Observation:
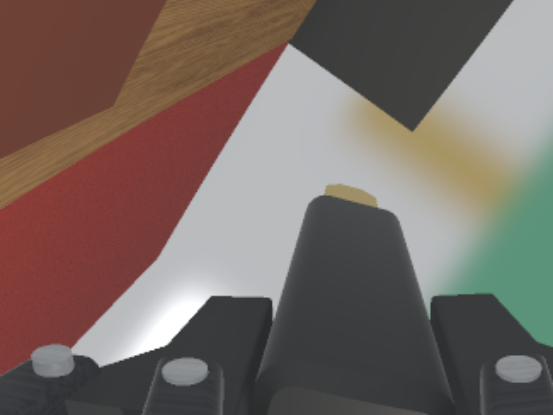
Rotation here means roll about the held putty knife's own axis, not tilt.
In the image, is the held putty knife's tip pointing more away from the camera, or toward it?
Away
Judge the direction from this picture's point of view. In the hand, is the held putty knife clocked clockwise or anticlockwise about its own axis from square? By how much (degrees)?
16° clockwise
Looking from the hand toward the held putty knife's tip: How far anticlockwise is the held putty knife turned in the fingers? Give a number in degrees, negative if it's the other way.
-16
